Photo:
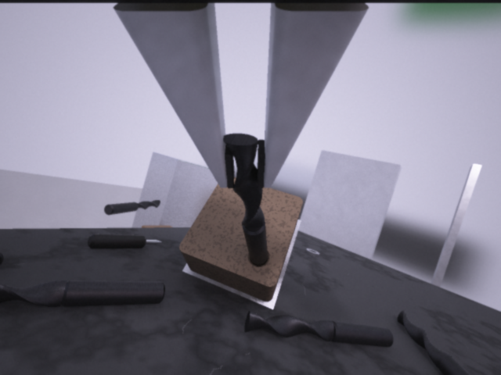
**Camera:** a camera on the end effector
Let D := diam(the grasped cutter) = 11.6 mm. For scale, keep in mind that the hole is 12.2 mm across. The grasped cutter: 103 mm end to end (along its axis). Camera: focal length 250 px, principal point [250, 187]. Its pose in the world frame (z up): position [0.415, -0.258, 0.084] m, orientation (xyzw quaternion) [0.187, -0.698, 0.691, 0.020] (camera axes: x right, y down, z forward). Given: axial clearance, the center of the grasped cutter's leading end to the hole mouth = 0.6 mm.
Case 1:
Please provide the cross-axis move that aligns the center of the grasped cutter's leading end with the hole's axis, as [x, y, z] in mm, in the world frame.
[0.1, 0.0, -0.1]
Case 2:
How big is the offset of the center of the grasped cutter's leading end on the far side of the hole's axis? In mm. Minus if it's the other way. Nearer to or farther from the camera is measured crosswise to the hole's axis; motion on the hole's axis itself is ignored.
0.0
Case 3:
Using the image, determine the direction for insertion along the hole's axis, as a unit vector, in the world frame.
[0.00, -0.78, -0.63]
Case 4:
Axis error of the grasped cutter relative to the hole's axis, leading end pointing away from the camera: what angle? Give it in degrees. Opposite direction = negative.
4
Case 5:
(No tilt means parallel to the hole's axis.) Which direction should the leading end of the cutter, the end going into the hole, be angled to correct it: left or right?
left
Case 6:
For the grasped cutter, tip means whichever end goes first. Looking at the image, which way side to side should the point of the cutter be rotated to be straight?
Left
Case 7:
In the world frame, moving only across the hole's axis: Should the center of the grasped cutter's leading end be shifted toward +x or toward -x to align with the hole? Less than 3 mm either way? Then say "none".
none
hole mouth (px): [258, 256]
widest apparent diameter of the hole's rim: 19 px
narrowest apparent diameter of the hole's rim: 18 px
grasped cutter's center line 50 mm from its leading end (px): [252, 220]
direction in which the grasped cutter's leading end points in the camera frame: [0.08, 0.57, 0.82]
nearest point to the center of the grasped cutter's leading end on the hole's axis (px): [258, 256]
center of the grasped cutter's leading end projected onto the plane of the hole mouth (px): [258, 256]
